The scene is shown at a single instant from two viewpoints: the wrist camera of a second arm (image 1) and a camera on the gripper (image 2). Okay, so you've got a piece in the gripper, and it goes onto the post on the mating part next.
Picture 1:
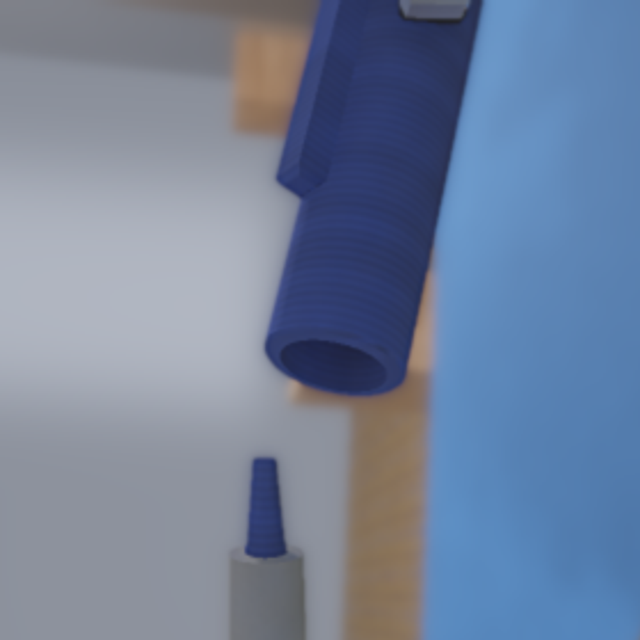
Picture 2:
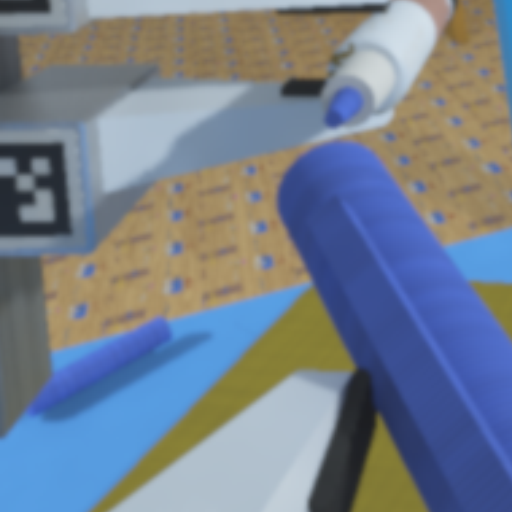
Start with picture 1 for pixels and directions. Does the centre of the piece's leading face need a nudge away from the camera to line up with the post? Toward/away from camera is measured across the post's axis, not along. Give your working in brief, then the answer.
Picture 1: leading end at (333, 367), post at (264, 458)
Picture 2: leading end at (330, 189), post at (333, 119)
Let g be the gap along the axis, d the offset away from picture 1's camera, and s the offset to the right in picture 1
s ≈ 5.1 mm
In picture 1 it looks 6.5 mm out along the axis: 0.98 g + 0.19 d - 0.01 s = 6.5
In picture 2 it looks 3.9 mm across the axis (right is positive): 0.76 d + 0.65 s = 3.9
Solving: g = 6.5 mm, d = 0.8 mm
Answer: no
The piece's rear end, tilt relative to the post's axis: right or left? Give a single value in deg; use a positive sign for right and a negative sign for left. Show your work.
Leading end at (333, 367)
20 mm back along its center line: (387, 133)
If it were straight, that would be at (335, 58)
The difference has a component of 61.6 px right
At about 13.94 px/mm, that's 61.6 / 13.94 = 4.4 mm
Its rear end leans asin(4.4 / 20) = 13° that way, so its leading end points left
Answer: 13
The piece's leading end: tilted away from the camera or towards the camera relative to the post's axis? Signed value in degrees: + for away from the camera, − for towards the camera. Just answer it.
-29
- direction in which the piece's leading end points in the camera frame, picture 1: [-0.22, 0.95, -0.22]
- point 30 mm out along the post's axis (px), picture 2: (242, 235)
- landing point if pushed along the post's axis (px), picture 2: (345, 167)
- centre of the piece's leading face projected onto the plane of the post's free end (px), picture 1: (332, 455)
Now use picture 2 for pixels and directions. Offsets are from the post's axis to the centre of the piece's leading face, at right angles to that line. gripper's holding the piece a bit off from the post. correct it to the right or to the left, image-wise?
to the left
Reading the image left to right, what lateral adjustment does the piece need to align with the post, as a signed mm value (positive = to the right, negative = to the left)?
-1.0 mm
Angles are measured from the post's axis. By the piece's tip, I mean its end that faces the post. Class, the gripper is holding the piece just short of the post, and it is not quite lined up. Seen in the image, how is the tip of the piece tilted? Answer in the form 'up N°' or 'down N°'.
up 12°
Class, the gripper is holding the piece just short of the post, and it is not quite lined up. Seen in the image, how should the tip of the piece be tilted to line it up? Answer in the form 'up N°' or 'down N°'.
down 12°
